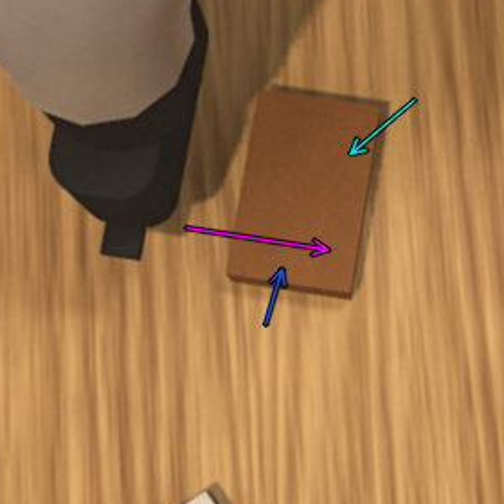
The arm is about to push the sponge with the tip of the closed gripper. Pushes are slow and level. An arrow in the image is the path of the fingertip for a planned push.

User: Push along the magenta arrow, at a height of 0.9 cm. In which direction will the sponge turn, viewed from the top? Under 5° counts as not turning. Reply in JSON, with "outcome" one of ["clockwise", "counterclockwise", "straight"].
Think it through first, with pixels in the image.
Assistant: The push goes from [186, 228] to [327, 249].
In the image, it goes mostly right.
The center of mass is at [305, 195].
The push's line passes below the center of mass.
Pushing right, below the center of mass, turns it counterclockwise.
Answer: {"outcome": "counterclockwise"}
